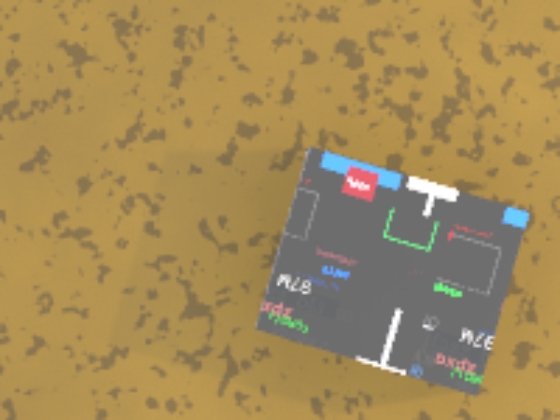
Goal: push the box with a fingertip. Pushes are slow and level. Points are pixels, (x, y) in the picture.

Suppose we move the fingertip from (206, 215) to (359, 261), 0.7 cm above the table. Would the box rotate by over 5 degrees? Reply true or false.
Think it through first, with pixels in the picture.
In the picture, it goes mostly right.
The center of mass is at (390, 269).
The push's line passes through the center of mass.
Pushing right, through the center of mass, slides it with almost no turn.
Answer: false
